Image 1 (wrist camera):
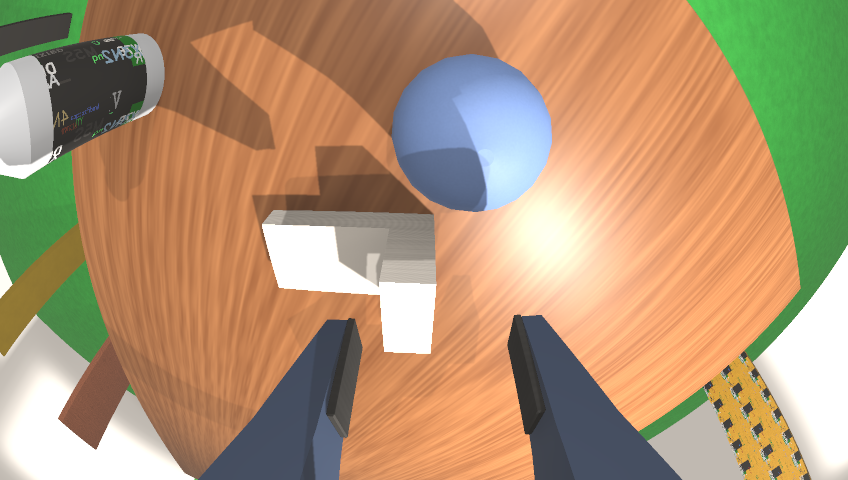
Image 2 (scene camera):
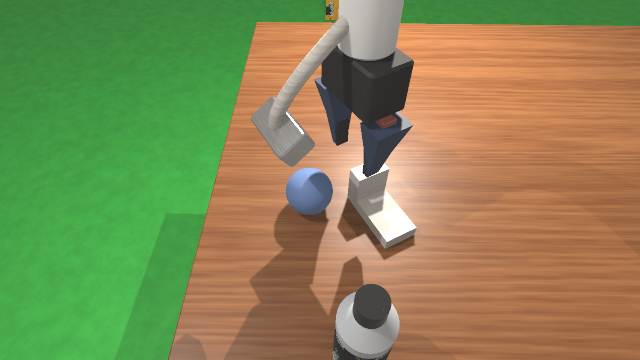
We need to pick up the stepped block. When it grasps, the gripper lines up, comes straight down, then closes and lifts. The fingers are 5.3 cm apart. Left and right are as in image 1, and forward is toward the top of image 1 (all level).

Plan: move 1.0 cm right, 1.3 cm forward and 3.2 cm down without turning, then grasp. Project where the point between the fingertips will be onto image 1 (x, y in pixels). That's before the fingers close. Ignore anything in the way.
(459, 249)

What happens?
A finger hits the stepped block on the way in.

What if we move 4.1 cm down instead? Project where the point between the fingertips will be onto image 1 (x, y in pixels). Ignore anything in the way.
(433, 261)

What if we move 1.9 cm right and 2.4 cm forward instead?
(500, 280)
